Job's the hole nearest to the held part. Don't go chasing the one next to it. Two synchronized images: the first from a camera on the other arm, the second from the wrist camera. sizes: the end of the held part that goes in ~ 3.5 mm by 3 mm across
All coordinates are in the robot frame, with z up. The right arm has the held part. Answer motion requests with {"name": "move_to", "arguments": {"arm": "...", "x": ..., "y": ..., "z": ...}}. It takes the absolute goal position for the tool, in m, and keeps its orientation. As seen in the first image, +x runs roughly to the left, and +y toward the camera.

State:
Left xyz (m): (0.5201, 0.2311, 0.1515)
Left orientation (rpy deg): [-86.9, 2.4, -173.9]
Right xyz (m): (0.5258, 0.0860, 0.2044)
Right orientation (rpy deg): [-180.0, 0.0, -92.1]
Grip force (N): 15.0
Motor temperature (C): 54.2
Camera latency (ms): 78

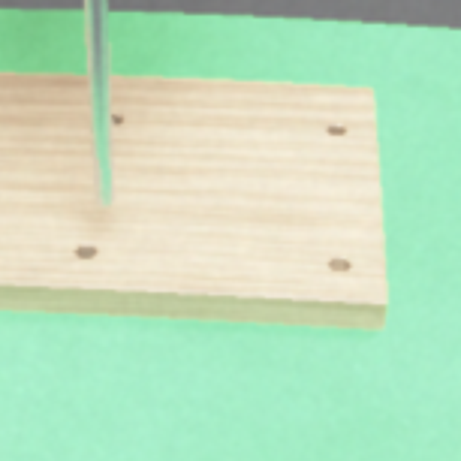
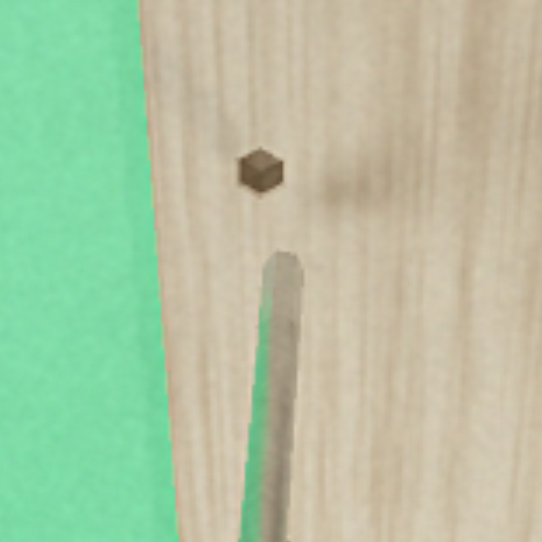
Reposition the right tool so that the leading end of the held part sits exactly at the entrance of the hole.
{"name": "move_to", "arguments": {"arm": "right", "x": 0.5292, "y": 0.0877, "z": 0.1953}}
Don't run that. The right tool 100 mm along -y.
{"name": "move_to", "arguments": {"arm": "right", "x": 0.5258, "y": -0.0140, "z": 0.2044}}
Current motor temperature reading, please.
54.2 C
